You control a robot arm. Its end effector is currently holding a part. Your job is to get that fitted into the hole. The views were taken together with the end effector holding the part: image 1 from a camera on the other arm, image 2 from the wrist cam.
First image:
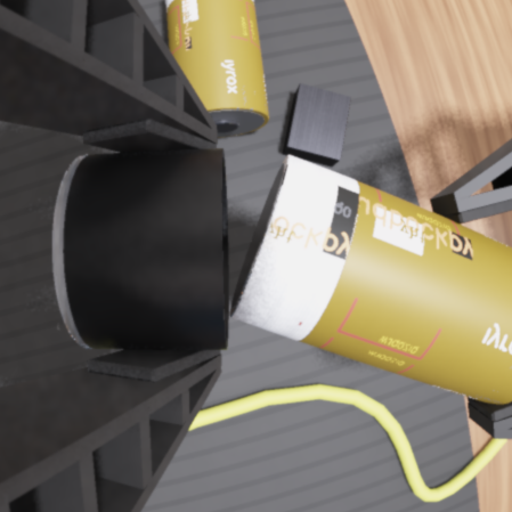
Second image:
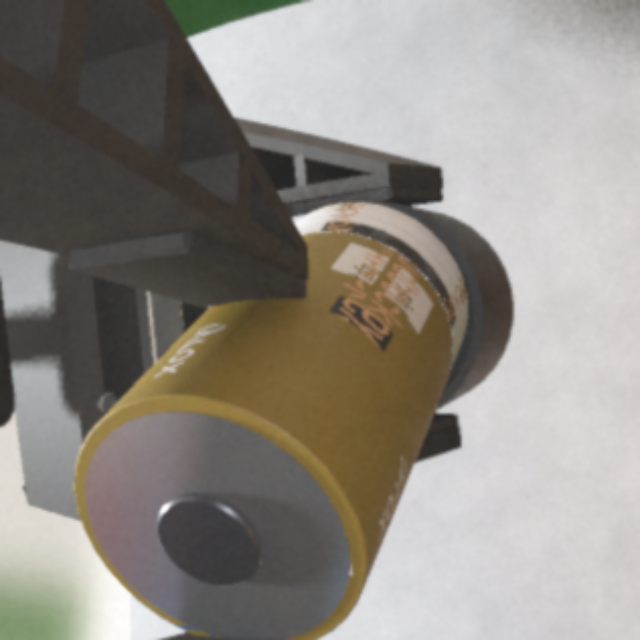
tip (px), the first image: (257, 235)
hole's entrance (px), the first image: (226, 249)
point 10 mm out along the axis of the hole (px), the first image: (278, 248)
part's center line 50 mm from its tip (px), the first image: (475, 317)
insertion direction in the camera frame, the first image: [-1.00, 0.02, 0.08]
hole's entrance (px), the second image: (371, 315)
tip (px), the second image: (365, 301)
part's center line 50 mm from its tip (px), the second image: (249, 477)
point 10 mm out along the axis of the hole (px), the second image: (349, 319)
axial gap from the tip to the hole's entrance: 6.1 mm
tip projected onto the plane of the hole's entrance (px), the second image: (377, 299)
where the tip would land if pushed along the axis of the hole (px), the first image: (226, 236)
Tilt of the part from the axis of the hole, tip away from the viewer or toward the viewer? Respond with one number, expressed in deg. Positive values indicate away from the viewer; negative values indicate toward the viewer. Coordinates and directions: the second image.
1
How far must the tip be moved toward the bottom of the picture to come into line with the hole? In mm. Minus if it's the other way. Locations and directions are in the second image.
2.4
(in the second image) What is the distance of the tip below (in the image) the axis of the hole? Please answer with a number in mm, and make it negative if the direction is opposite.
-2.4
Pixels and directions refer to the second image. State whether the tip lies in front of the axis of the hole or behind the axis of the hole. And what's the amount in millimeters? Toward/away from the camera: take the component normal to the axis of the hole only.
in front, 1.6 mm
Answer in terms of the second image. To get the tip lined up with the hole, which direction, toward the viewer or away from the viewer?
away
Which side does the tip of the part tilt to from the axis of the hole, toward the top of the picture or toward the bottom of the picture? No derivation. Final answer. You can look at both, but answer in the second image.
up
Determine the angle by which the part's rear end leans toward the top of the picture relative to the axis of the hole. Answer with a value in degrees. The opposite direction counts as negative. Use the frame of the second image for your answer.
-21
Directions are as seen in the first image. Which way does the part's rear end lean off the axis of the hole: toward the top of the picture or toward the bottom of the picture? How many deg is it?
down, 21°
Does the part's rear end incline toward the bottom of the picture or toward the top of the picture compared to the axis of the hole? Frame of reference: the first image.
down
